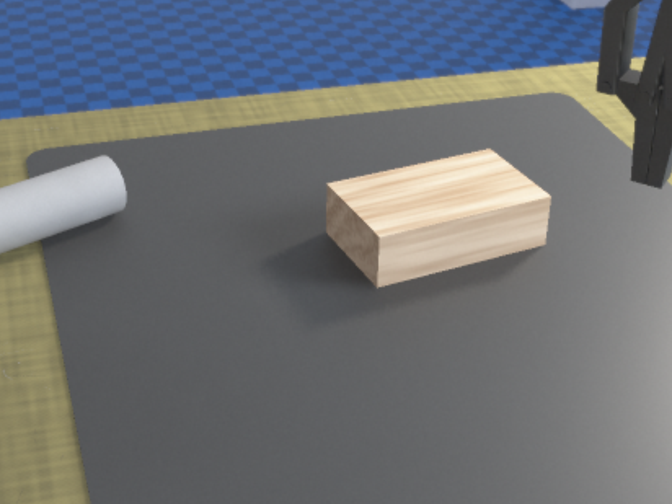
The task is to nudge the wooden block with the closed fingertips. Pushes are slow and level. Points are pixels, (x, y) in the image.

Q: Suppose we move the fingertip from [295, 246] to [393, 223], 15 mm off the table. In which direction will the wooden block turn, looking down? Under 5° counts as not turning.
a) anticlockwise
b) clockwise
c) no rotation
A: c
